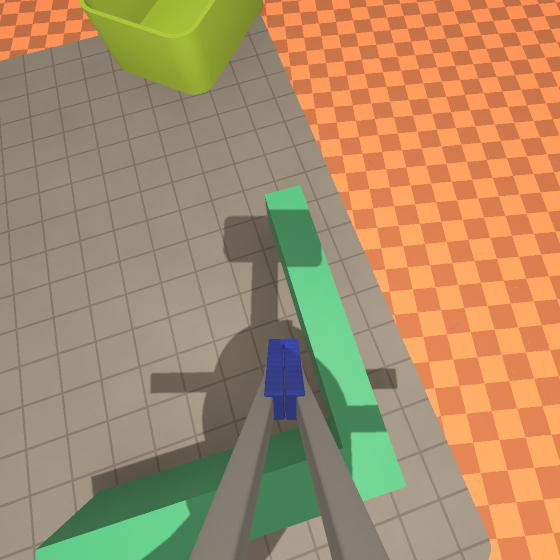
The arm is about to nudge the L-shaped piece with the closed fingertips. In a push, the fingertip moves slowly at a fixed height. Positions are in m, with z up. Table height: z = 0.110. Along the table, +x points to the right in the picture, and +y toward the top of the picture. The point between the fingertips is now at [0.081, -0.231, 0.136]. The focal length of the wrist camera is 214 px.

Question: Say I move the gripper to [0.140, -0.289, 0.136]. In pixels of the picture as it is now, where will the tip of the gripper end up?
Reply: [412, 482]

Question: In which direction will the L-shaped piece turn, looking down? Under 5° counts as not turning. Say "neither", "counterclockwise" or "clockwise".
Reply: clockwise
